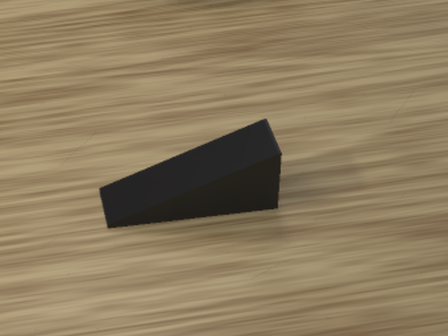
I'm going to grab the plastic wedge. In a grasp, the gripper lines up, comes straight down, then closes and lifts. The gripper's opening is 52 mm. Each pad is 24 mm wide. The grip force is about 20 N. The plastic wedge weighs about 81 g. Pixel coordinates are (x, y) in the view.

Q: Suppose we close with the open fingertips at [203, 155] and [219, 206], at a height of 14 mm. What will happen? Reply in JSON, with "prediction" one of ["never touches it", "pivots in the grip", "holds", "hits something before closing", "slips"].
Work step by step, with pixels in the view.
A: Way in: clear.
The fingers overlap it by 19 mm from their tips.
Width at the pads: 36 mm
Once gripped, the pads press on it head-on.
Weight: about 81 g
Center of mass: [212, 179], 1 mm horizontally from the middle of where it's gripped
The pads can hold that.
Answer: {"prediction": "holds"}
